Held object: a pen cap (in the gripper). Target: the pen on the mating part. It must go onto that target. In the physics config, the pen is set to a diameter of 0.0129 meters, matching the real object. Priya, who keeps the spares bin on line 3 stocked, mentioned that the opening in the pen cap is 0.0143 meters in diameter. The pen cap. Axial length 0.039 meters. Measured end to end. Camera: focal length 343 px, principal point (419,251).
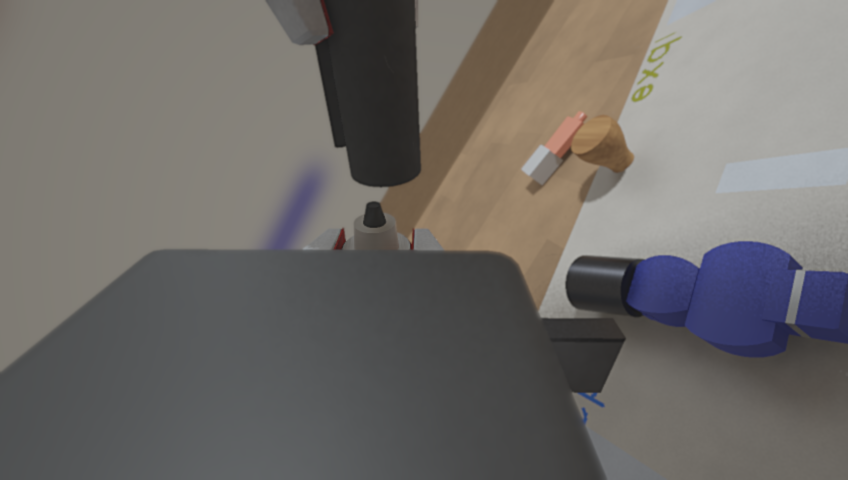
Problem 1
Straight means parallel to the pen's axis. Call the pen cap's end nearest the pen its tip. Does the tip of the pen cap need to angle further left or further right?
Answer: Further left
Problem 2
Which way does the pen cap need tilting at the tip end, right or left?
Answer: Left
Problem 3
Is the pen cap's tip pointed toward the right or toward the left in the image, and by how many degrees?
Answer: Toward the right, 3°
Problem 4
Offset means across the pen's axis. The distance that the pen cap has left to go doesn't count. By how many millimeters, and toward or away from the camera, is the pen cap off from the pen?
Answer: 2.3 mm toward the camera.
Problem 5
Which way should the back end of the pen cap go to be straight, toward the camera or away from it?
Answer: Away from the camera, by 3°.
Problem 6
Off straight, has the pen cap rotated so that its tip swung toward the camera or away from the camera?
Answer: Away from the camera
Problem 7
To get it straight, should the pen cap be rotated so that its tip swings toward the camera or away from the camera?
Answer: Toward the camera
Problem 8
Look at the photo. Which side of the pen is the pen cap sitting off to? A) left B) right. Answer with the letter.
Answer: B
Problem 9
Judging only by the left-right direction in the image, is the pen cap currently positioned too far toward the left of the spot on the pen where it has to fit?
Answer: No
